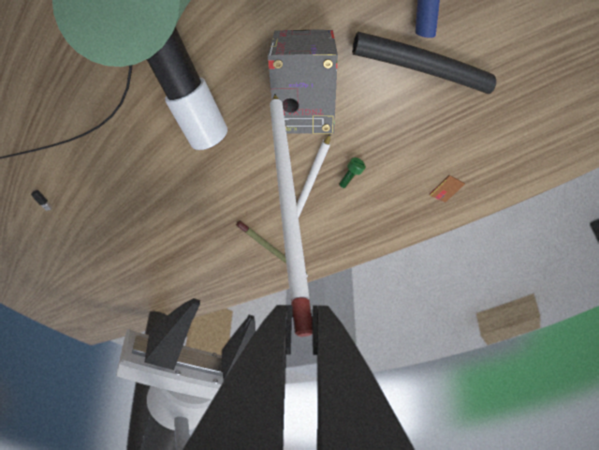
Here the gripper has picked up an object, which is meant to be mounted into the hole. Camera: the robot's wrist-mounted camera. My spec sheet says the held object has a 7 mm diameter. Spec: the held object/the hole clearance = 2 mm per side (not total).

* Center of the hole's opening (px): (290, 106)
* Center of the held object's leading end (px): (274, 94)
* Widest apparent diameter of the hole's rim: 17 px
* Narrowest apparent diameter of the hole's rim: 14 px
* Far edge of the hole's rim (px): (289, 113)
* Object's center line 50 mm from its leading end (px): (281, 152)
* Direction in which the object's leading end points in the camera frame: [-0.12, -0.85, 0.52]
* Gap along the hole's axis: 3.2 mm
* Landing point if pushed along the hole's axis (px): (275, 91)

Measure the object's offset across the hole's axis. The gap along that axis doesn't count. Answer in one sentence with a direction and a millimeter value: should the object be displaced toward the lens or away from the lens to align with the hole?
It should be displaced 9.5 mm away from the lens.

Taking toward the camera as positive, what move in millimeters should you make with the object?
-9.5 mm

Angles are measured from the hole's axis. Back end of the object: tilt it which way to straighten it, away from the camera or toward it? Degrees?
Toward the camera, 4°

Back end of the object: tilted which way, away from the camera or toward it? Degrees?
Away from the camera, 4°

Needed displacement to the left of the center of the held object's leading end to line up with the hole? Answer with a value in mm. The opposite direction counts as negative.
-10.1

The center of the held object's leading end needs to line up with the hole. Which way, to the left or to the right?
Right

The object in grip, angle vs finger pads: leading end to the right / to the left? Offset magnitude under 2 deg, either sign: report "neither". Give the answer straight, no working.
Left

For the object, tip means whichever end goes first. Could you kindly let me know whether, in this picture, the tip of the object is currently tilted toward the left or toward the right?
The tip is tilted toward the left.

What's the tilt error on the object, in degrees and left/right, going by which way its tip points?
9° left
